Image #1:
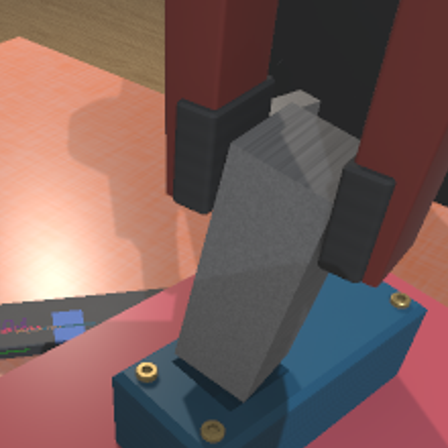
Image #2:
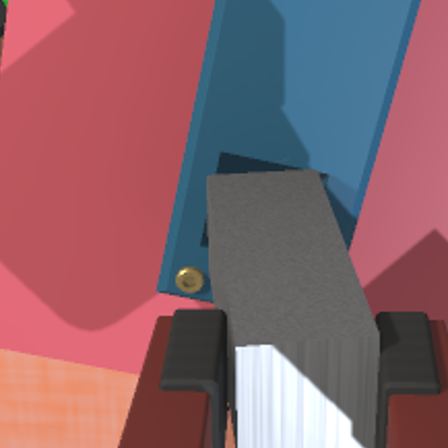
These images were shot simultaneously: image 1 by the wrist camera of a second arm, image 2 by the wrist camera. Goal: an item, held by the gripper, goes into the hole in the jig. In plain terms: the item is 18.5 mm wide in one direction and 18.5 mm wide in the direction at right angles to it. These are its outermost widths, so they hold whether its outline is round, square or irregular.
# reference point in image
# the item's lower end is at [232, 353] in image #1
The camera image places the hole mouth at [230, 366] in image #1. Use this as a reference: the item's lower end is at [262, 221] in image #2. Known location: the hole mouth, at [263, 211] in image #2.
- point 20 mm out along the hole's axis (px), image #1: [241, 296]
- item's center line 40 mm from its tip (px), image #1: [291, 202]
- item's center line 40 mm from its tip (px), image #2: [296, 357]
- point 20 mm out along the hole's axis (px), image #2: [258, 271]
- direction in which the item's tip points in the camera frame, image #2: [-0.15, -0.42, 0.89]
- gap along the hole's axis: 3.8 mm
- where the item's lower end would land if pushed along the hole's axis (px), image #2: [262, 210]
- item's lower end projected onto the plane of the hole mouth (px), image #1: [230, 365]

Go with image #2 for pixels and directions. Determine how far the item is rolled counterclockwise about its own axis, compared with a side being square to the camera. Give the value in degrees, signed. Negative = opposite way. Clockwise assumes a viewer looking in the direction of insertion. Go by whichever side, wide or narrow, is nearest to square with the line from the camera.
-12.3

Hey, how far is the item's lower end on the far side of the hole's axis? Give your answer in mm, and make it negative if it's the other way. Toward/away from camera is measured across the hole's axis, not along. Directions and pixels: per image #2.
-0.1

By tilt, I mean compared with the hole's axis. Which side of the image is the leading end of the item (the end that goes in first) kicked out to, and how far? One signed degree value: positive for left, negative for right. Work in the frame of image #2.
9.0°

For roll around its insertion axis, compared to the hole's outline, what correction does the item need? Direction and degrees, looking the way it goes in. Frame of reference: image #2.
Clockwise 12.3°

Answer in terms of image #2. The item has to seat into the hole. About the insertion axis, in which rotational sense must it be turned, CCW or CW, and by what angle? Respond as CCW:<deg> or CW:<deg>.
CW:12.3

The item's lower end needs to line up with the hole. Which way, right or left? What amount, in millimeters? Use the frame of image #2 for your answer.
right, 0.1 mm
